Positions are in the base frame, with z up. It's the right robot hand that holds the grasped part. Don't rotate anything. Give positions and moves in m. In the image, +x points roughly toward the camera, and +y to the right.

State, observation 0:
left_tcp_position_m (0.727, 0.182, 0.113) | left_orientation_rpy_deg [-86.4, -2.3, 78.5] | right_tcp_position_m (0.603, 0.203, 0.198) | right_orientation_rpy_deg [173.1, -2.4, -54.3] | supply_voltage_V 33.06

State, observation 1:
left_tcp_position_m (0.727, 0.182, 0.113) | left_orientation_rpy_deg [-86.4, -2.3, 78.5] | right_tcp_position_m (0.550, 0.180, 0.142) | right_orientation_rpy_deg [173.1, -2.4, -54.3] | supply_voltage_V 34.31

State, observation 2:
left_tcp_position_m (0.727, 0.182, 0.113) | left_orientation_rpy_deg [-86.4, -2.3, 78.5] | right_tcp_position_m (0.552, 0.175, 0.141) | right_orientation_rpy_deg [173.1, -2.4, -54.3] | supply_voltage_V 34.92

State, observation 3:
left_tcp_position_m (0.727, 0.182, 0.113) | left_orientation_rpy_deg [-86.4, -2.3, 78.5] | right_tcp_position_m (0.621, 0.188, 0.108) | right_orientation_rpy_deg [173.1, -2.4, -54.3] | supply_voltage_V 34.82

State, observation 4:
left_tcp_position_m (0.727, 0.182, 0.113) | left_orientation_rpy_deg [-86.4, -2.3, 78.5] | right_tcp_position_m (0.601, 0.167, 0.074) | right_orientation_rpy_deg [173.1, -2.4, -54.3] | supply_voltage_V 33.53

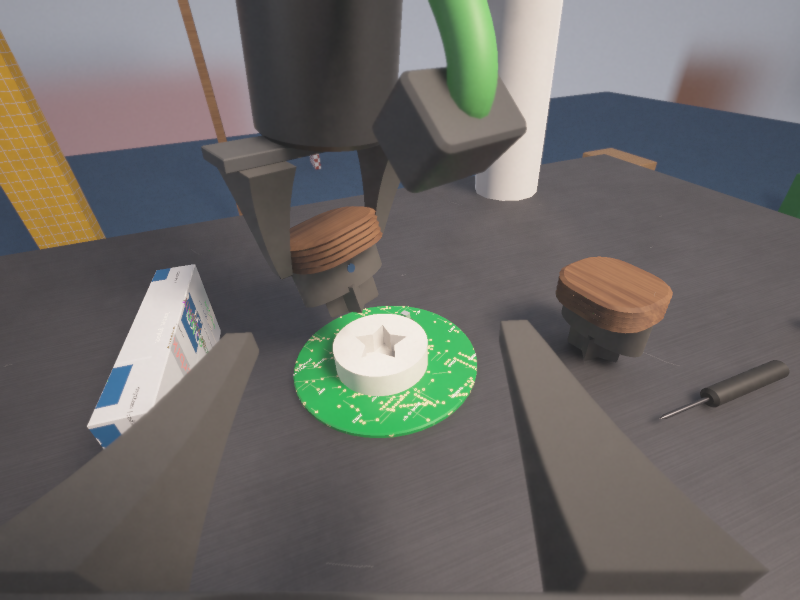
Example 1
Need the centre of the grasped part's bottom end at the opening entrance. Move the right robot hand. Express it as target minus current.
(0.016, 0.014, -0.021)
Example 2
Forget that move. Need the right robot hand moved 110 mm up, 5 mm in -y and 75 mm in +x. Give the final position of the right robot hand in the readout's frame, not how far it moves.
(0.676, 0.162, 0.184)
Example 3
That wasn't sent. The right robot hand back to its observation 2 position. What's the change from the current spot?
(-0.049, 0.008, 0.067)
